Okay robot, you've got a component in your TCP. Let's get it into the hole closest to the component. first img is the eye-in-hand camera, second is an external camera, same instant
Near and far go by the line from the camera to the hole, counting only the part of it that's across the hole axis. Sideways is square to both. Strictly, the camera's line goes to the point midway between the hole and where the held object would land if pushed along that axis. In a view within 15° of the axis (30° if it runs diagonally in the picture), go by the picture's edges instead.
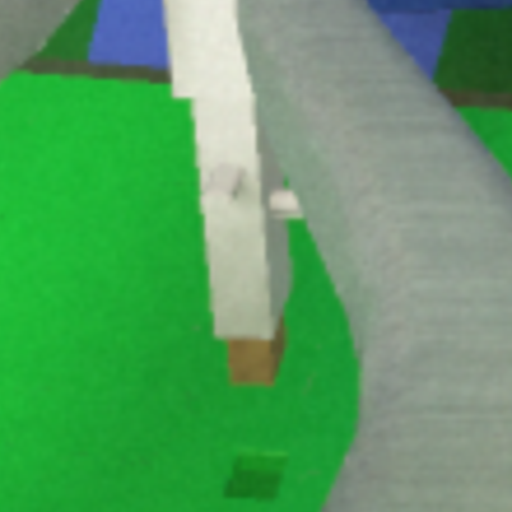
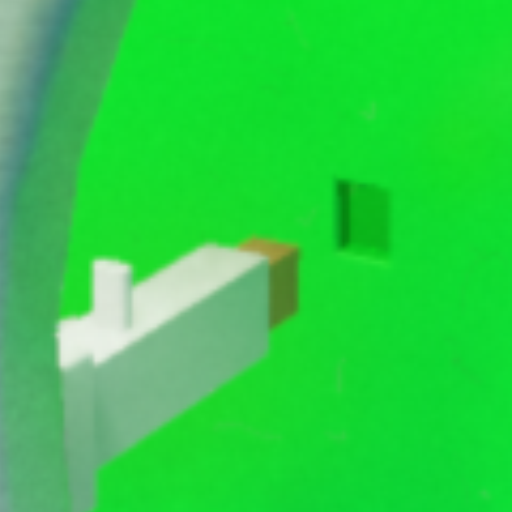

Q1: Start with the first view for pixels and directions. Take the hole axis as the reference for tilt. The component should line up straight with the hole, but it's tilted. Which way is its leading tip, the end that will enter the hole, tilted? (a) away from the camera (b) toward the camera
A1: a
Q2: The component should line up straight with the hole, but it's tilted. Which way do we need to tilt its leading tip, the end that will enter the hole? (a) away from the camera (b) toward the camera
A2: b
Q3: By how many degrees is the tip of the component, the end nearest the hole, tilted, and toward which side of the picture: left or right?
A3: 4.3° to the right
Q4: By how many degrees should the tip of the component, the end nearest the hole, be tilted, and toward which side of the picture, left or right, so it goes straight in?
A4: 4.3° to the left
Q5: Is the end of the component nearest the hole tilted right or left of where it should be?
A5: right
